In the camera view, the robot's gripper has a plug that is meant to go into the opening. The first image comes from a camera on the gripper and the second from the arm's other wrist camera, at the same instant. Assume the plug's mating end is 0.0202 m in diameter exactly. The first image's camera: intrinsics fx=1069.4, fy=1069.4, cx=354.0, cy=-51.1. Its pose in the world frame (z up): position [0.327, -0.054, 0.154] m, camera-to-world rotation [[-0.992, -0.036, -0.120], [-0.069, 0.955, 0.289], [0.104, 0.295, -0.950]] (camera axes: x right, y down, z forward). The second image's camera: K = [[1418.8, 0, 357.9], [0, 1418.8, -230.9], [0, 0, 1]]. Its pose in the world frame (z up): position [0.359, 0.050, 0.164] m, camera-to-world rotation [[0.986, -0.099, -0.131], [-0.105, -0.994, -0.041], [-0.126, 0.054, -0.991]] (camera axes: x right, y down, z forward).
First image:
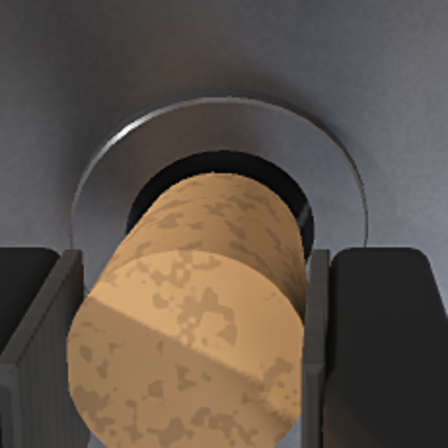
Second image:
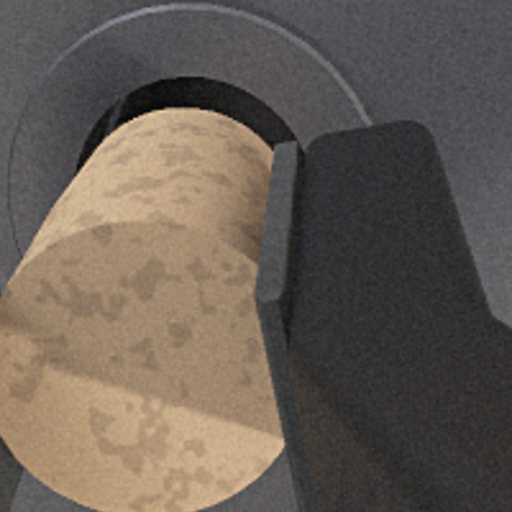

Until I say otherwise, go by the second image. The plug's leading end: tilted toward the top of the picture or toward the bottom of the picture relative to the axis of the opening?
Up
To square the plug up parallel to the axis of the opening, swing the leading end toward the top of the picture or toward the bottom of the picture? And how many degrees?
6° down
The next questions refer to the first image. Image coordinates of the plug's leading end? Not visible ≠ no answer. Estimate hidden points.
[220, 250]
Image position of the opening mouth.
[221, 234]
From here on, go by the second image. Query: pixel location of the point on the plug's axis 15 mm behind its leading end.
[159, 310]
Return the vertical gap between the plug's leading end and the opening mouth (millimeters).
3.0
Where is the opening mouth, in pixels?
[193, 198]
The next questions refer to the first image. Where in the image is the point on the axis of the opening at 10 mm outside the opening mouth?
[219, 288]
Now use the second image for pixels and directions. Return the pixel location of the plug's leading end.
[185, 210]
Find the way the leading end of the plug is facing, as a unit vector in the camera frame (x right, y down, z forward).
[0.00, -0.17, 0.99]
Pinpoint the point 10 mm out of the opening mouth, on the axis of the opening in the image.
[162, 244]
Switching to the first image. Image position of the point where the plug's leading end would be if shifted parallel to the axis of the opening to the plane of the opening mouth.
[220, 235]
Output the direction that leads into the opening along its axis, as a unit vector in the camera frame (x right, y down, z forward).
[-0.10, -0.30, 0.95]
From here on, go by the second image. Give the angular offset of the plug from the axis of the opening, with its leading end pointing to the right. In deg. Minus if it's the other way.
-7
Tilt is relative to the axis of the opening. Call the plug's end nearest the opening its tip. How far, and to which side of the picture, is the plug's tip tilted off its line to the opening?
7° to the left
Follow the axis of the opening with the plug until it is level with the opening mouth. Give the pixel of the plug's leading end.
[193, 197]
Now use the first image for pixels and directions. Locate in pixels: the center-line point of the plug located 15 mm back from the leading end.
[200, 322]
